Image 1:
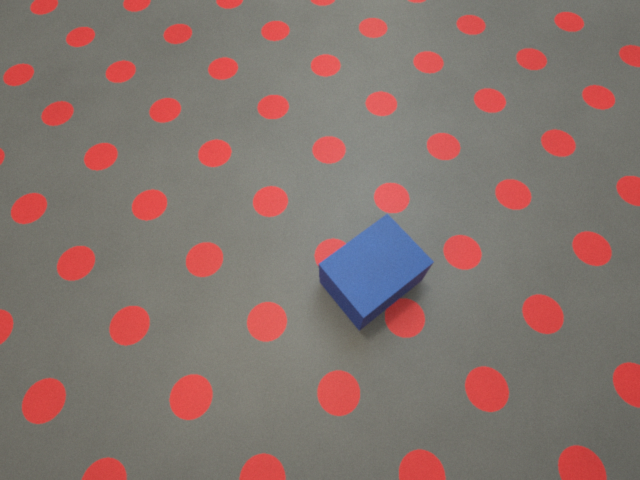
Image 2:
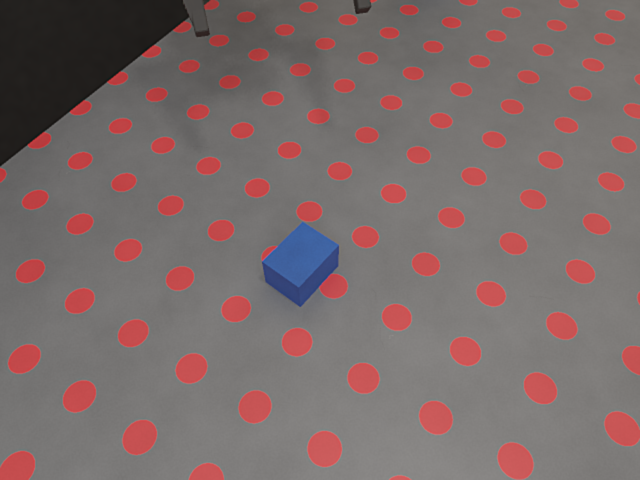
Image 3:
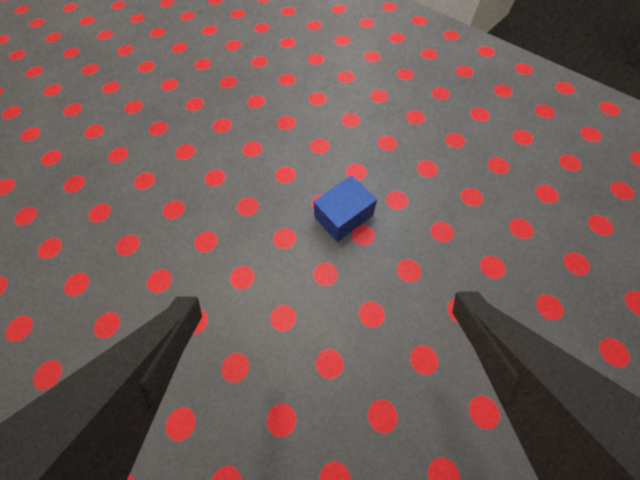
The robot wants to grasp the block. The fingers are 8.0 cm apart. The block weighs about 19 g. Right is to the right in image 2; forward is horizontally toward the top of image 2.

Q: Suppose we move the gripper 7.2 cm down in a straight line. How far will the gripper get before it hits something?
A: All the way
